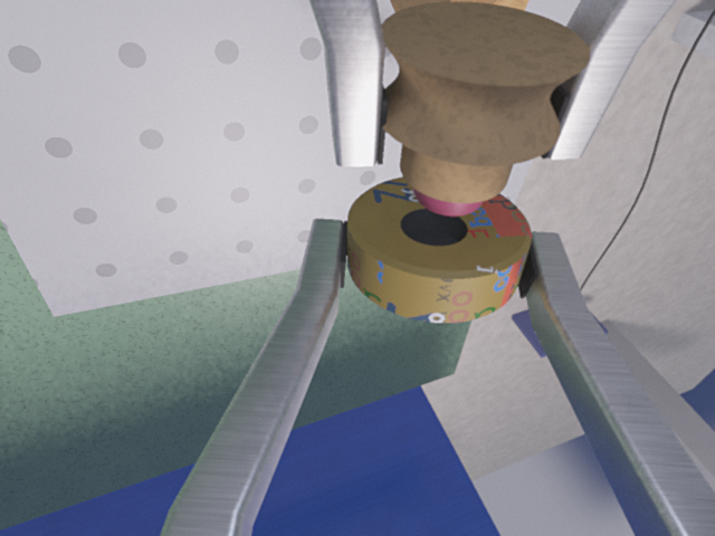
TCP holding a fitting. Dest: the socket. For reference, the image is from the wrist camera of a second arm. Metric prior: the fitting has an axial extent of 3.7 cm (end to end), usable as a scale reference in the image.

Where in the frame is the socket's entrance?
[433, 226]
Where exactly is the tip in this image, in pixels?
[447, 193]
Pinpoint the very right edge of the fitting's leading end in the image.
[481, 199]
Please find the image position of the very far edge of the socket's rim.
[436, 208]
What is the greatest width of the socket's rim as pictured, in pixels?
68
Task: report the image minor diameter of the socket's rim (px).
37
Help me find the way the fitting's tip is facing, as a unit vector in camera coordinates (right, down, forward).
[-0.04, 0.68, 0.73]
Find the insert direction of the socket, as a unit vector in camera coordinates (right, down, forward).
[-0.02, 0.77, 0.63]
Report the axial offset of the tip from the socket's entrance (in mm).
10.8
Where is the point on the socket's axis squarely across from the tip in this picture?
[439, 190]
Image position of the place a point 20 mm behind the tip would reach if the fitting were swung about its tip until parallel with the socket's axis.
[460, 114]
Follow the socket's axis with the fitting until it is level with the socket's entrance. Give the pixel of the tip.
[442, 229]
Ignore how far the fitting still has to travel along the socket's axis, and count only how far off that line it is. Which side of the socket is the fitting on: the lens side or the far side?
the lens side
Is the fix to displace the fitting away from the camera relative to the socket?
Yes
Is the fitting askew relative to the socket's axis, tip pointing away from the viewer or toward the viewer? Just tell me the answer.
Away
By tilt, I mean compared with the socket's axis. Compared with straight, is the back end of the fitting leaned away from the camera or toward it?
Toward the camera
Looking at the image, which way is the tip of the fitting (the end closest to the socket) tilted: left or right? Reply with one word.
left
